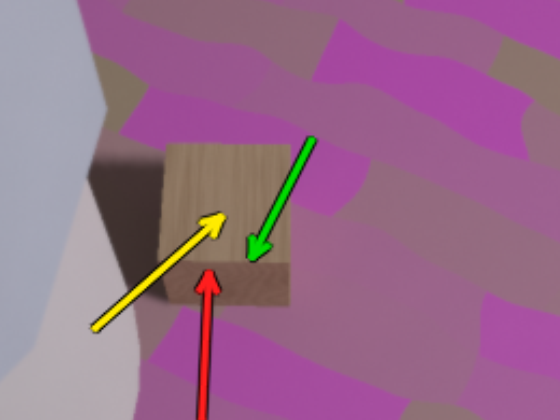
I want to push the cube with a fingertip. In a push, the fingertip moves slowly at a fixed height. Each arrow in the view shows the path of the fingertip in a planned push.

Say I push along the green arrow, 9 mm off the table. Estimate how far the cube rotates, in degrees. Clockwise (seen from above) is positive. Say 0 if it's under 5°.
40
